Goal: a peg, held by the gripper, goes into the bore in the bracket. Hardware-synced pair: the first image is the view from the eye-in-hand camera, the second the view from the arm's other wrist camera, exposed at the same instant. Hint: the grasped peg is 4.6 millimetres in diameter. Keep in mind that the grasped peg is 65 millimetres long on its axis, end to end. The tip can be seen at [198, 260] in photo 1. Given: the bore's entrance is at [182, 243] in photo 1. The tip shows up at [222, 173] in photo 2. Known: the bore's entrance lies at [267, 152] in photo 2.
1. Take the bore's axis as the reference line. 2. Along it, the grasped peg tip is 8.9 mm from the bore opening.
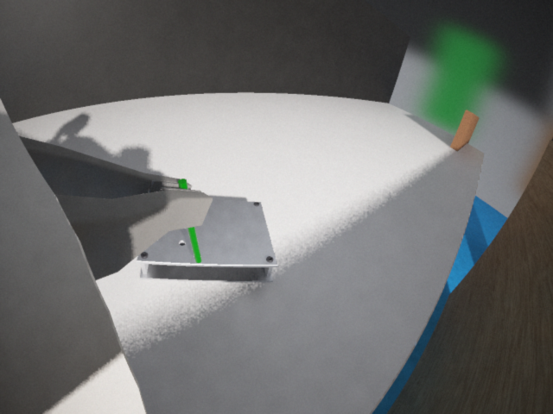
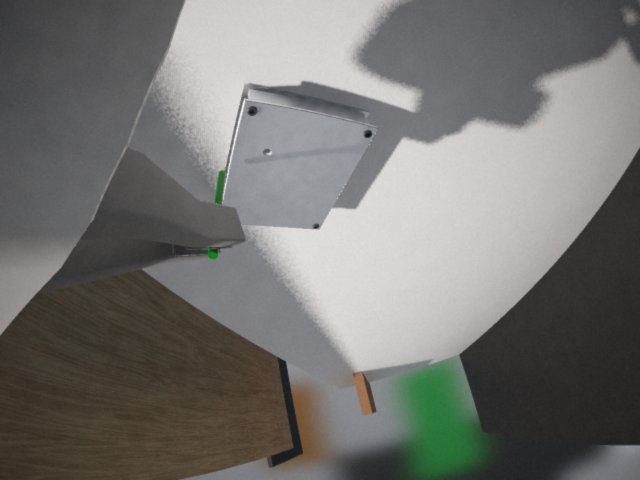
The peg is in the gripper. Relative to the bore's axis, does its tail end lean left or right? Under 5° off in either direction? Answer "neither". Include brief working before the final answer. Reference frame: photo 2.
Tip at [222, 173]
50 mm back along its center line: [215, 231]
If it were straight, that would be at [221, 242]
The difference has a component of 4.5 px left
At about 2.04 px/mm, that's 4.5 / 2.04 = 2.2 mm
Its tail end leans asin(2.2 / 50) = 3° that way, so its tip points right
Answer: neither
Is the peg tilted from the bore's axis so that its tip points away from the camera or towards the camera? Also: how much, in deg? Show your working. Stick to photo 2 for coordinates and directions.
Tip at [222, 173]
50 mm back along its center line: [215, 231]
If it were straight, that would be at [221, 242]
The difference has a component of 10.6 px towards the camera
At about 1.25 px/mm, that's 10.6 / 1.25 = 8.5 mm
Its tail end leans asin(8.5 / 50) = 10° that way, so its tip points away from the camera
Answer: Away, 10°
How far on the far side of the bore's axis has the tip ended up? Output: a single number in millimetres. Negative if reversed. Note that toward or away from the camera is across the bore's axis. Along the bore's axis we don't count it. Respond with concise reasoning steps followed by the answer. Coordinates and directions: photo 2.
Photo 2: tip at [222, 173], bore at [267, 152]
Photo 1: tip at [198, 260], bore at [182, 243]
Let g be the gap along the axis, d the offset away from photo 2's camera, and s the offset to the right in photo 2
s ≈ -27.6 mm
In photo 2 it looks 8.5 mm out along the axis: 0.63 g + 0.77 d + 0.09 s = 8.5
In photo 1 it looks 10.7 mm across the axis (right is positive): 0.99 d - 0.14 s = 10.7
Solving: g = 9.0 mm, d = 6.9 mm
Answer: +6.9
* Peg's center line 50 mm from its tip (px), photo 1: [186, 204]
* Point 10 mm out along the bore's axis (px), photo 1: [181, 233]
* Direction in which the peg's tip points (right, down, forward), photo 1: [-0.07, 0.75, 0.65]
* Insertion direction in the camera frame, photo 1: [-0.21, 0.80, 0.56]
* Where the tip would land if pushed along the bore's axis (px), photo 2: [222, 163]
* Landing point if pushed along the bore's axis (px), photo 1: [198, 269]
